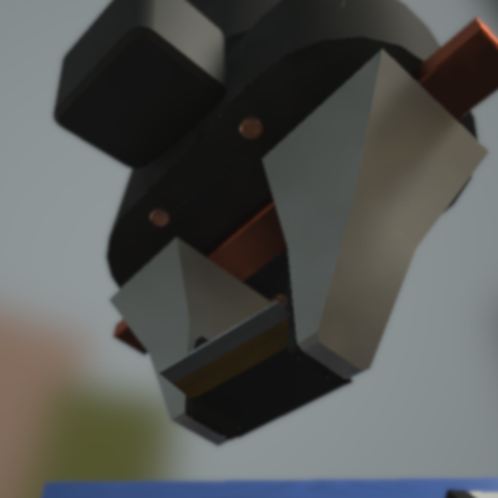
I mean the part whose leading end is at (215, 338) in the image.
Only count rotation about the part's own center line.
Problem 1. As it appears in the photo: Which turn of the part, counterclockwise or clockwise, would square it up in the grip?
clockwise
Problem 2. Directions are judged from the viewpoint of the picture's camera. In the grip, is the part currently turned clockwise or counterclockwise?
counterclockwise
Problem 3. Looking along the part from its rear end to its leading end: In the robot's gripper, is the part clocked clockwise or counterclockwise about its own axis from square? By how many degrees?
clockwise, 10°
